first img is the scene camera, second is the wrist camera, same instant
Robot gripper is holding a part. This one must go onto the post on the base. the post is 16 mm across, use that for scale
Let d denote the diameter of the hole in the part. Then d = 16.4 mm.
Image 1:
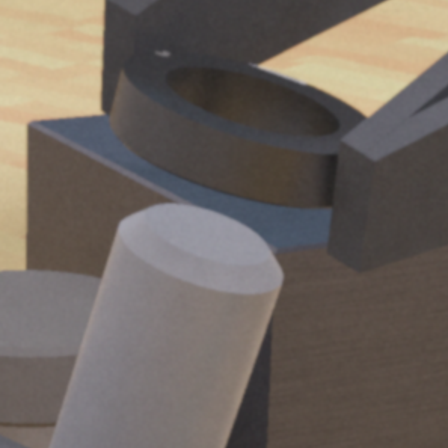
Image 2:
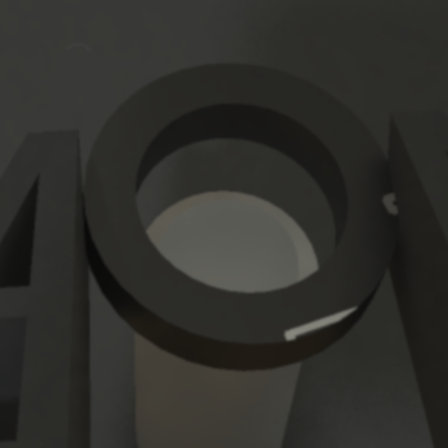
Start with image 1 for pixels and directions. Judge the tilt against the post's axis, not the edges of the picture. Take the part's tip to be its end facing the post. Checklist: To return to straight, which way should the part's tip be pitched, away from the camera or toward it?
The tip should be pitched 2° away from the camera.

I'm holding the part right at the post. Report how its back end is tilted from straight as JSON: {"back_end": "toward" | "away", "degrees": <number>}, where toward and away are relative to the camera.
{"back_end": "away", "degrees": 2}

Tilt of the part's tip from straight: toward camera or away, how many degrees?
Toward, 2°

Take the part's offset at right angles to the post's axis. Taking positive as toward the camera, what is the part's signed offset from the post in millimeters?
-1 mm

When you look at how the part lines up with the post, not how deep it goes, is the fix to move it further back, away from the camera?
No

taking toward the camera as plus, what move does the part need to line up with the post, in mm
+1 mm

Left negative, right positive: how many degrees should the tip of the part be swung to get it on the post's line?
-3°

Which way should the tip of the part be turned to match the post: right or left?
Left
